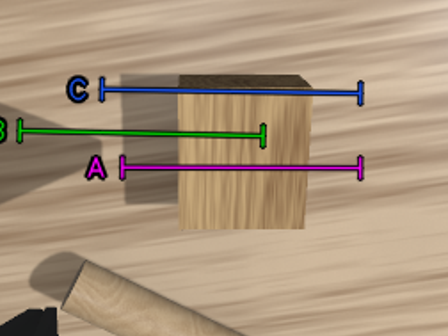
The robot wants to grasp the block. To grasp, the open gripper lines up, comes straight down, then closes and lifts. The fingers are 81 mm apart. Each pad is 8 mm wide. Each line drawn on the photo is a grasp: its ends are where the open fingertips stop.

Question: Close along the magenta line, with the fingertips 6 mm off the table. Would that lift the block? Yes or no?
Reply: Yes
